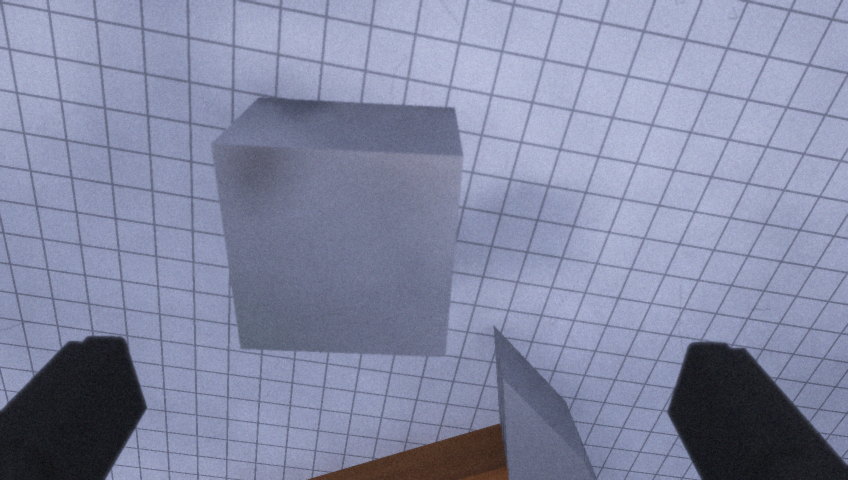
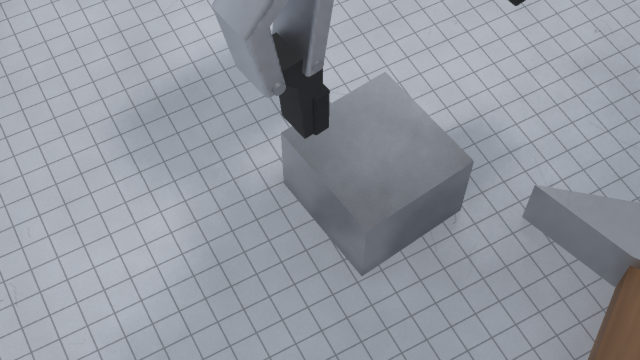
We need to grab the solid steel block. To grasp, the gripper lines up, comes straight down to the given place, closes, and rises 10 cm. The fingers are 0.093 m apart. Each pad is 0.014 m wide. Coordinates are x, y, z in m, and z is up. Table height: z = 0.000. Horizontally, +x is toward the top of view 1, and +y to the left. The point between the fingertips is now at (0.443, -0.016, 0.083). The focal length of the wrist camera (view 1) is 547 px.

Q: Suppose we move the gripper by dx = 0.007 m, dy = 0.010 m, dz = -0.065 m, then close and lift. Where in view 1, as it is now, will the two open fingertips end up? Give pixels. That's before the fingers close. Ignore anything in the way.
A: (203, 185) and (546, 189)

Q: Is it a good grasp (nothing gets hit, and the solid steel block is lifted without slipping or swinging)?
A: Yes
